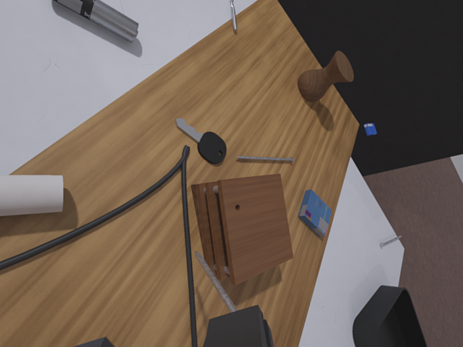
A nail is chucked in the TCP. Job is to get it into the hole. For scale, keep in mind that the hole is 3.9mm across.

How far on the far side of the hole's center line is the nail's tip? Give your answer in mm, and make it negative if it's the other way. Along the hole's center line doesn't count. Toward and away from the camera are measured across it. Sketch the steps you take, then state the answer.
Tip at (195, 250), hole at (237, 207)
Gap along the axis ≈ 1.2 mm
Pushed straight in, it lands at (194, 250)
Its miss has a component of 40.1 px towards the camera
Scale that way ≈ 1.37 px/mm
Offset = 40.1 / 1.37 = 29.3 mm
=> -29.3
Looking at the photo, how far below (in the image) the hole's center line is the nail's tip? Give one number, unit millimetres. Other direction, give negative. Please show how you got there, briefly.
Tip at (195, 250), hole at (237, 207)
Gap along the axis ≈ 1.2 mm
Pushed straight in, it lands at (194, 250)
Its miss has a component of 45.3 px down in the image
Scale that way ≈ 1.71 px/mm
Offset = 45.3 / 1.71 = 26.5 mm
=> +26.5
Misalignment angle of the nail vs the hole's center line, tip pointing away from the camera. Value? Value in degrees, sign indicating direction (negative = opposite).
+11
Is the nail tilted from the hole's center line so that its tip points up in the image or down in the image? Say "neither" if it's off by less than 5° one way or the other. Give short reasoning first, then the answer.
Tip at (195, 250)
30 mm back along its center line: (214, 281)
If it were straight, that would be at (228, 258)
The difference has a component of 23.6 px down in the image
At about 2.39 px/mm, that's 23.6 / 2.39 = 9.9 mm
Its rear end leans asin(9.9 / 30) = 19° that way, so its tip points up in the image
=> Up
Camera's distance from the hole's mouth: 15.9 cm
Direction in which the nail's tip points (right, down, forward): [-0.42, -0.16, 0.89]
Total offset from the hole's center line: 39.5 mm
